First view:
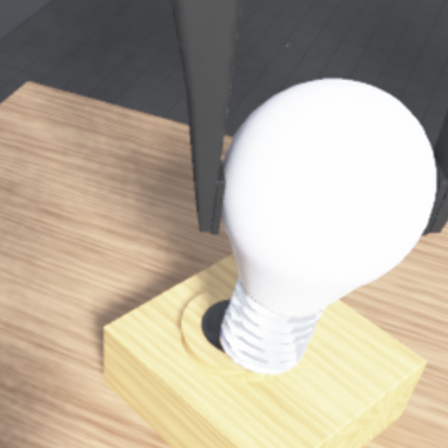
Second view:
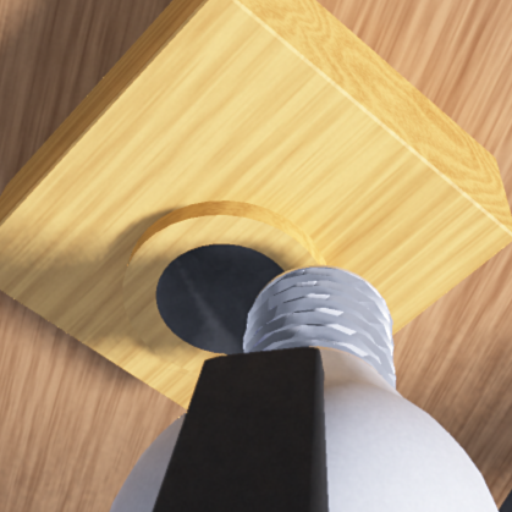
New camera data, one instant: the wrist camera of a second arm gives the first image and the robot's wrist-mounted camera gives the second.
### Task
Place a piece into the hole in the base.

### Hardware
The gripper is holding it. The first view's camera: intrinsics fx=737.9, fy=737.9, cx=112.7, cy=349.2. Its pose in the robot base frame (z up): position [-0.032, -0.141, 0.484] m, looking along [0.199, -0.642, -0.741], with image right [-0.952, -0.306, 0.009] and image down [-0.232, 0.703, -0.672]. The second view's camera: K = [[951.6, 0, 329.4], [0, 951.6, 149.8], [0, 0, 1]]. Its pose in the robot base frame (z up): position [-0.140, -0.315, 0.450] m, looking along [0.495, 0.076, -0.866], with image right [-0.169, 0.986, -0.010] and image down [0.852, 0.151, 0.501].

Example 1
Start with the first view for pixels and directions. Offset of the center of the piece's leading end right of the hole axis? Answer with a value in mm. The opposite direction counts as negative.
6.9

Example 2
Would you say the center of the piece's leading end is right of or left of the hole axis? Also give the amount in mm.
right, 6.9 mm

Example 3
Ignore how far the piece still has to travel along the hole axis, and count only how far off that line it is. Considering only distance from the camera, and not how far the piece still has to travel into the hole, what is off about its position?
It is too close to the camera

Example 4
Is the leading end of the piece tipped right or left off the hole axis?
left

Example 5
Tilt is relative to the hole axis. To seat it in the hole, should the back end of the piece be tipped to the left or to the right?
left
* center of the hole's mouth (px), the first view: (241, 326)
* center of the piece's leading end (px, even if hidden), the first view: (260, 344)
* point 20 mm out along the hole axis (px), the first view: (249, 282)
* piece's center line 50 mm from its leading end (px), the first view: (313, 211)
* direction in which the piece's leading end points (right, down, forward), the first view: [-0.13, 0.67, 0.74]
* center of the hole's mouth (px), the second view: (226, 301)
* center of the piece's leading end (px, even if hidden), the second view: (320, 323)
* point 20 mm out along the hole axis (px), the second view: (214, 374)
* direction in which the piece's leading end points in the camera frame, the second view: [0.03, -0.40, 0.92]
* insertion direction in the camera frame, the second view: [0.01, -0.50, 0.87]
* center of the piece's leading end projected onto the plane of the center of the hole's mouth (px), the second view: (321, 282)
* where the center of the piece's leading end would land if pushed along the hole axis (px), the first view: (254, 369)
